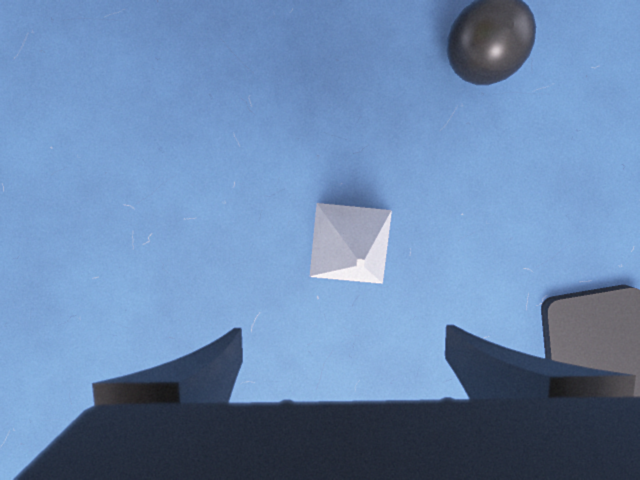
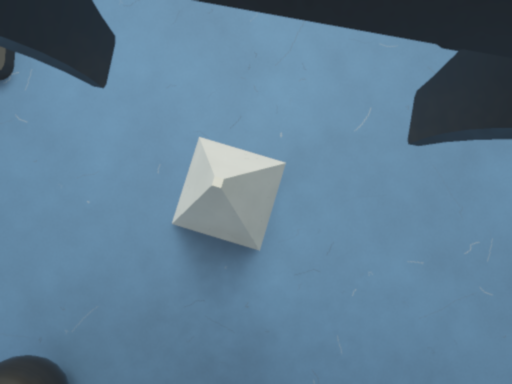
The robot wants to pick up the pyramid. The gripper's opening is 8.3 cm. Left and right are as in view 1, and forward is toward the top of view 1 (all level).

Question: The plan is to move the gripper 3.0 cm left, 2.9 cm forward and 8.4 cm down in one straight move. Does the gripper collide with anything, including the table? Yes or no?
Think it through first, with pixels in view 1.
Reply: Path of the gripper's tip: (343, 342) to (286, 241)
Height above the table: 11.4 cm to 3.0 cm
After 7.0 cm, a finger hits the pyramid at (371, 248).
Answer: Yes
